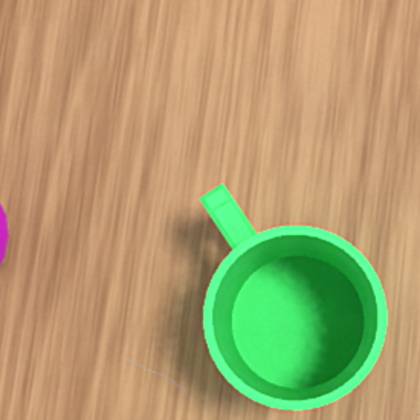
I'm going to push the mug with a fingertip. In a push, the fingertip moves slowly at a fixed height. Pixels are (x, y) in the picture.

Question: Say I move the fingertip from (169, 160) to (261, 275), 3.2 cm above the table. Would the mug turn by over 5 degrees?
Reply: No
